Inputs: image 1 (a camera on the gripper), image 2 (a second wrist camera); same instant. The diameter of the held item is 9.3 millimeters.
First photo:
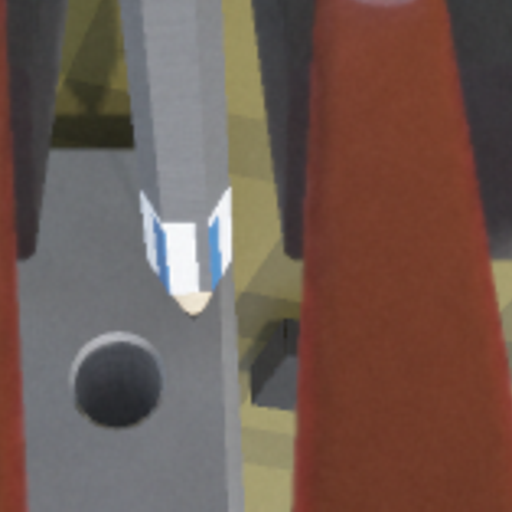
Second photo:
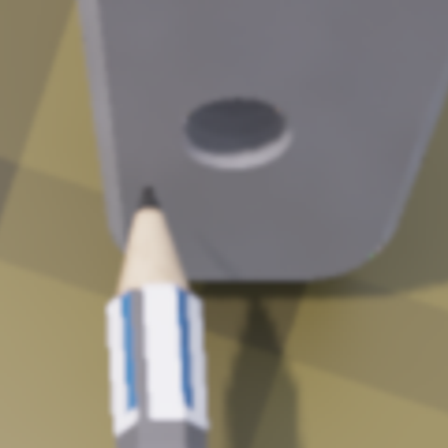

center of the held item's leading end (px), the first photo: (194, 315)
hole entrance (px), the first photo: (117, 379)
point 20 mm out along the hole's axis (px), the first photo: (114, 282)
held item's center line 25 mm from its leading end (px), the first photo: (184, 188)
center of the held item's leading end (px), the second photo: (147, 188)
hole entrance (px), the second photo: (235, 134)
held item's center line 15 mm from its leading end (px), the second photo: (155, 334)
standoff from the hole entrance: 1 mm
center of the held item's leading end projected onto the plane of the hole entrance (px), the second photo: (147, 175)
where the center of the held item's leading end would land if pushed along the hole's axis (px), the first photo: (194, 321)

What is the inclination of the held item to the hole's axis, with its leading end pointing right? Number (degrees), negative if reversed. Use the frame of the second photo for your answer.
-3.2

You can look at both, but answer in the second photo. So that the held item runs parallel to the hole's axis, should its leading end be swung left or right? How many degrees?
right, 3.2°

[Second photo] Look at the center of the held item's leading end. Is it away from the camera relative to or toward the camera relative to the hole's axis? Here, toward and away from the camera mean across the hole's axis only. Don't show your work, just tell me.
away

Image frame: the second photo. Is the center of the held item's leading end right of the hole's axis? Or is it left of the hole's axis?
left

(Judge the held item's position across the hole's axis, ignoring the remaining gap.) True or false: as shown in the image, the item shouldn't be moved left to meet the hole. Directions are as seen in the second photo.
True

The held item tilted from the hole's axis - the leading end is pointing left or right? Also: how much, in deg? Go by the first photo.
right, 3.2°

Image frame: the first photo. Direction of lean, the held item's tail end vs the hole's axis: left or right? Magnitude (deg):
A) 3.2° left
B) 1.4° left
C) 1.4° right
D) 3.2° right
A
